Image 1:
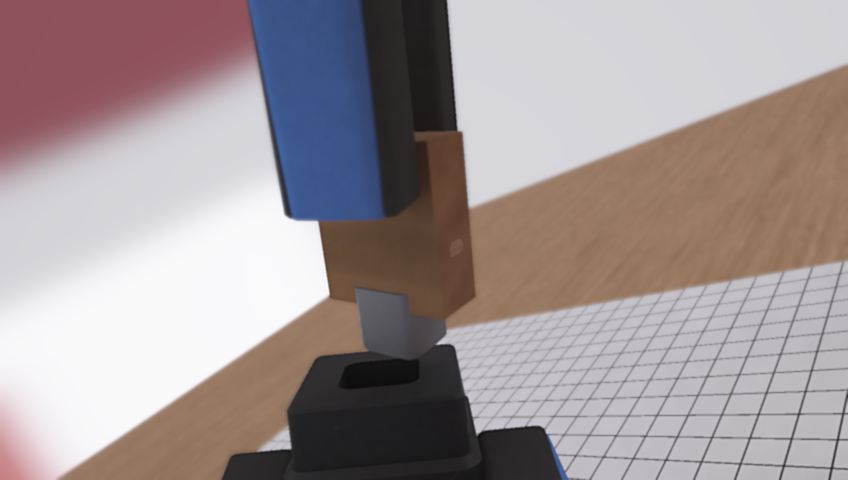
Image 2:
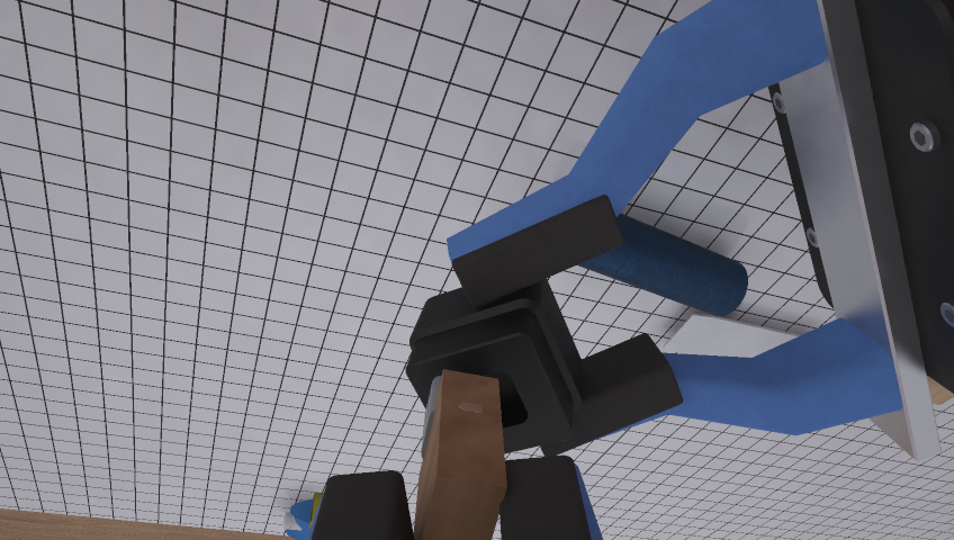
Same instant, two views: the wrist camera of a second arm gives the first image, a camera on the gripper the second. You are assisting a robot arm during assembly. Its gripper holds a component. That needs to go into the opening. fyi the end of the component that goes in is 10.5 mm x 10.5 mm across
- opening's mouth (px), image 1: [380, 372]
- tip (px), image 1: [405, 341]
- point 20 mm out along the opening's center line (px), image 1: [366, 243]
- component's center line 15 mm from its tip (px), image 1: [395, 251]
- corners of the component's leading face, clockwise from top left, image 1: [361, 348], [399, 323], [449, 333], [413, 361]
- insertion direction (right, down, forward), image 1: [0.09, 0.99, 0.12]
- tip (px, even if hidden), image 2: [457, 402]
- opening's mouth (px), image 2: [489, 403]
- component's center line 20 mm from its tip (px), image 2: [456, 481]
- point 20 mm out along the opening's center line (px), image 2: [472, 484]
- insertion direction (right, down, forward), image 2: [0.15, -0.45, 0.88]
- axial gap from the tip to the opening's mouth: 3 mm
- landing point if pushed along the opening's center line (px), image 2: [461, 390]
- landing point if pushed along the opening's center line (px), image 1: [408, 362]
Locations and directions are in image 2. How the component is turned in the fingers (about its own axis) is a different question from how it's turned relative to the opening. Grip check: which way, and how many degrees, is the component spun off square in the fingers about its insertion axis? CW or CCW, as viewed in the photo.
CW 18°
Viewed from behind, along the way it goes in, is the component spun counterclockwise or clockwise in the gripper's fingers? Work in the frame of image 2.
clockwise
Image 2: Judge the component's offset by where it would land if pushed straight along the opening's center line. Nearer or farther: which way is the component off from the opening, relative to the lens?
Nearer
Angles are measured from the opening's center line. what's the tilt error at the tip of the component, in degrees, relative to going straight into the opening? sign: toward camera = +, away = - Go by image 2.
-5°
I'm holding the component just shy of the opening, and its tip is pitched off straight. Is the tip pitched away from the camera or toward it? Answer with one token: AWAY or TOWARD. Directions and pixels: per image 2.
AWAY
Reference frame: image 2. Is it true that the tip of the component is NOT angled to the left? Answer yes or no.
no
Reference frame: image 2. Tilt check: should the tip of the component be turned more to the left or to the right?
right
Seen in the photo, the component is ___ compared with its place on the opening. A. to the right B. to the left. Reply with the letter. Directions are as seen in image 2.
B
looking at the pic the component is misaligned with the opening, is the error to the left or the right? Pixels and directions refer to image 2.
to the left
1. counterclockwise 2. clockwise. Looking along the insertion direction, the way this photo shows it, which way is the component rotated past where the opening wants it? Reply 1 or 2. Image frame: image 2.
2
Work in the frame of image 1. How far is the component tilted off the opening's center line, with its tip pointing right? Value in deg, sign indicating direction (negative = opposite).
1
